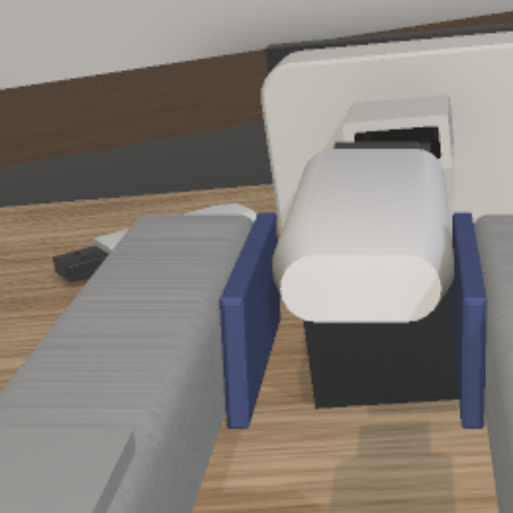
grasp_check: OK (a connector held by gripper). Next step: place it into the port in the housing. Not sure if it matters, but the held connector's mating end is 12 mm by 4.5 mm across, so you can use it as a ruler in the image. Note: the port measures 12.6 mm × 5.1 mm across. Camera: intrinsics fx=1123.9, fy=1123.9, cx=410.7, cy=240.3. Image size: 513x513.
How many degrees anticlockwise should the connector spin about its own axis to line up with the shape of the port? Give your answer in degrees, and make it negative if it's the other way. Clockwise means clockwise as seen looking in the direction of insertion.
6
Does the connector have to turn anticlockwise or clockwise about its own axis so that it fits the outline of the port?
Anticlockwise
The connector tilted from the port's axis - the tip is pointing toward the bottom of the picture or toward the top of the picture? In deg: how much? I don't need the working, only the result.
Down, 1 degree
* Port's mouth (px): [397, 145]
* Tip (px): [376, 156]
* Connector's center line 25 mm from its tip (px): [370, 205]
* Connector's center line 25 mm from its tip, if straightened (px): [360, 208]
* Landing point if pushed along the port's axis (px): [379, 146]
